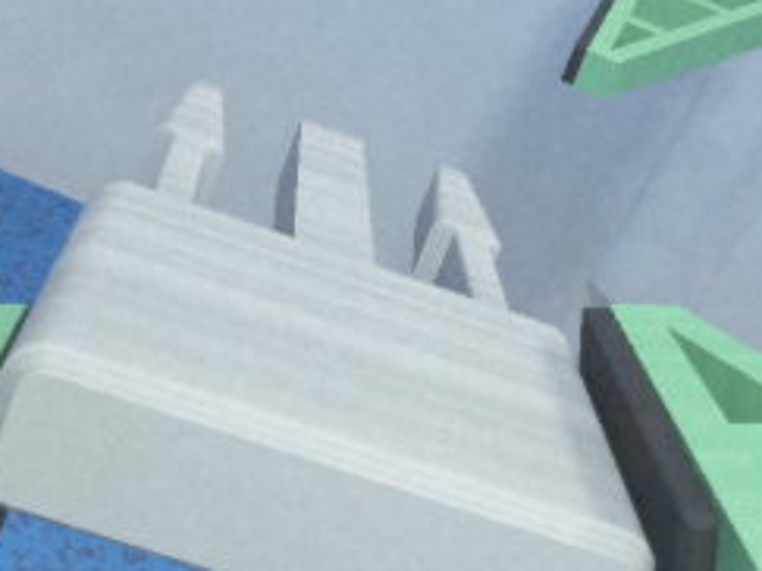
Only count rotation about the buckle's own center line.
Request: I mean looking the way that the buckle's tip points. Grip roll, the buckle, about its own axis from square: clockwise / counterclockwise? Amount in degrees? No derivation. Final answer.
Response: 20° clockwise

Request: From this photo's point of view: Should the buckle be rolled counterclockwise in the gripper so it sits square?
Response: yes

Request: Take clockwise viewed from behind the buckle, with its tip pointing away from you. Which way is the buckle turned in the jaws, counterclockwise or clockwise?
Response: clockwise

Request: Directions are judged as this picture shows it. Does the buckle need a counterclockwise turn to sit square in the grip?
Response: yes

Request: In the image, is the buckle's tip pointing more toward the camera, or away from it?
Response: away
